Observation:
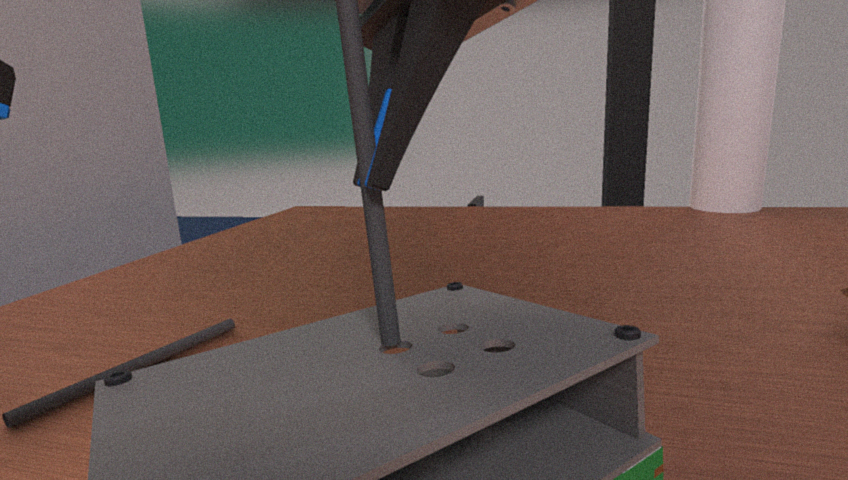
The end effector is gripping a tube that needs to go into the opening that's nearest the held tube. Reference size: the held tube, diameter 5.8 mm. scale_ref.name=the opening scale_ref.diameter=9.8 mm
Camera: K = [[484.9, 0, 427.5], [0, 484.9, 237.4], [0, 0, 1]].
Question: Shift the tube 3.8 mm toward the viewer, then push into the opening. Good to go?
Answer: Yes. It's already straight, so go ahead.

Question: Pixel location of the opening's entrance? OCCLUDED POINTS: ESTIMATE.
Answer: (395, 347)

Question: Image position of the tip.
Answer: (391, 342)

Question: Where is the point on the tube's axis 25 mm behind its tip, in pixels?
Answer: (380, 259)

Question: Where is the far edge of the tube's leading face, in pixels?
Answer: (390, 339)

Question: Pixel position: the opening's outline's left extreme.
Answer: (378, 349)

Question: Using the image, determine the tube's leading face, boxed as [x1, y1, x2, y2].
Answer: [381, 338, 400, 346]

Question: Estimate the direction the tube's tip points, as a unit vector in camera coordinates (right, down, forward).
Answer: [0.11, 0.98, 0.14]

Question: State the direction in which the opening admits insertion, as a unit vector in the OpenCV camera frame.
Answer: [0.10, 0.98, 0.15]

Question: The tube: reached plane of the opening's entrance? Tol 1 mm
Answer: yes

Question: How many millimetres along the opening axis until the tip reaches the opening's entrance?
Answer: 0.2 mm

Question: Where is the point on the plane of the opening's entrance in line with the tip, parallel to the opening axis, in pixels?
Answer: (391, 343)

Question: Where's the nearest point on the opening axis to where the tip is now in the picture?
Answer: (395, 346)

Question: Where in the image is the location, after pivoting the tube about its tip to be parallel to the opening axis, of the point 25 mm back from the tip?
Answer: (381, 259)

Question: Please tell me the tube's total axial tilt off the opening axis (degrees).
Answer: 1°
